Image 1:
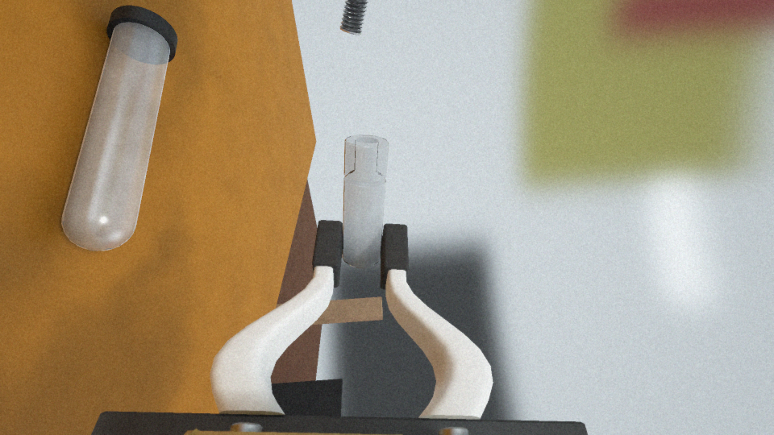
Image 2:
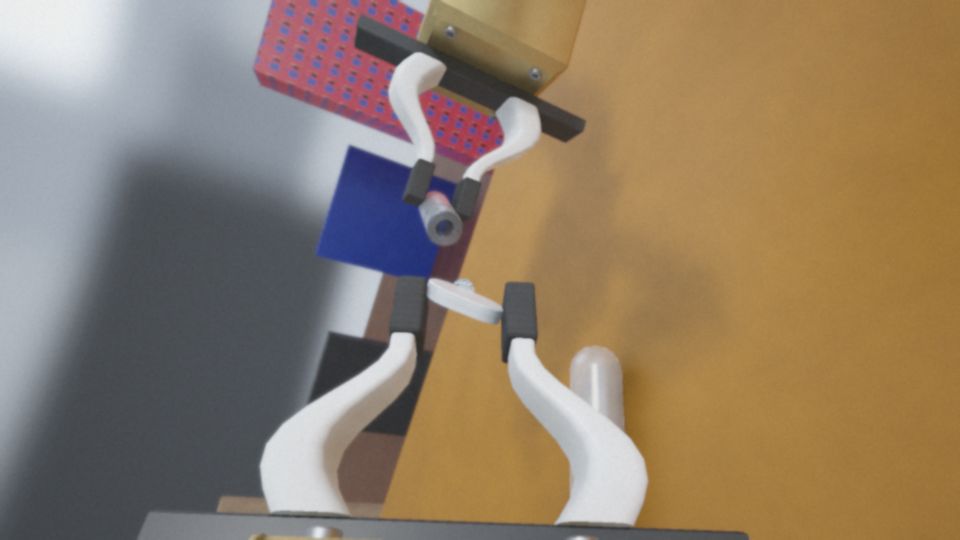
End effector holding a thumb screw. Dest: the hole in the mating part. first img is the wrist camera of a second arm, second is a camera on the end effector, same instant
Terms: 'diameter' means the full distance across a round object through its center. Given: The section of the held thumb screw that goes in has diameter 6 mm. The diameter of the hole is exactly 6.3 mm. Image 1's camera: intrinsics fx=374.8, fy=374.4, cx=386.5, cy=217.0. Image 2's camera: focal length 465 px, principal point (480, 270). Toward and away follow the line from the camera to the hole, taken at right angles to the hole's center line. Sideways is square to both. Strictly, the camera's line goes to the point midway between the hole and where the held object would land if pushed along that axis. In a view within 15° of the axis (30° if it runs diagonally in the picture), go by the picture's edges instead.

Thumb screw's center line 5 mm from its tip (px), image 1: (354, 10)
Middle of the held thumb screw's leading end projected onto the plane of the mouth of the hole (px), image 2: (450, 260)
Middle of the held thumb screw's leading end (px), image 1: (350, 31)
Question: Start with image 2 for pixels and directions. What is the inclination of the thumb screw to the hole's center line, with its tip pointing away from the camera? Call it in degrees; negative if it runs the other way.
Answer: 14.2
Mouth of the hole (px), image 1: (367, 140)
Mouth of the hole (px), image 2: (445, 228)
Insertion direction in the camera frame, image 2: [-0.19, -0.33, 0.93]
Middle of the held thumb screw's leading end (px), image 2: (462, 288)
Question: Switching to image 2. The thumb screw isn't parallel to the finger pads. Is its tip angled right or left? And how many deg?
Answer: Left, 2.4°
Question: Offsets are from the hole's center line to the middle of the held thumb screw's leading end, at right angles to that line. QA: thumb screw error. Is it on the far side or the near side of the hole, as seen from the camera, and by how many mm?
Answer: Far side, 10.8 mm
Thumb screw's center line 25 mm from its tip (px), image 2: (465, 305)
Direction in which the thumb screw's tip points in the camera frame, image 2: [-0.06, -0.12, 0.99]
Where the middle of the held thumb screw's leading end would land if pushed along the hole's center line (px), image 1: (348, 130)
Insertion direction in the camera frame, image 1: [-0.07, 0.89, 0.45]
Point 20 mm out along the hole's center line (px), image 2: (453, 245)
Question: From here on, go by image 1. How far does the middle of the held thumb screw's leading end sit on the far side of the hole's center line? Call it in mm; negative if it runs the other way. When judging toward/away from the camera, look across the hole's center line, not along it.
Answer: 9.8
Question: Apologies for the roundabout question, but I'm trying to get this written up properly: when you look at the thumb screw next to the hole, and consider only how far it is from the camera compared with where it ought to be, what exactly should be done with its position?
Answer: Move it closer to the camera
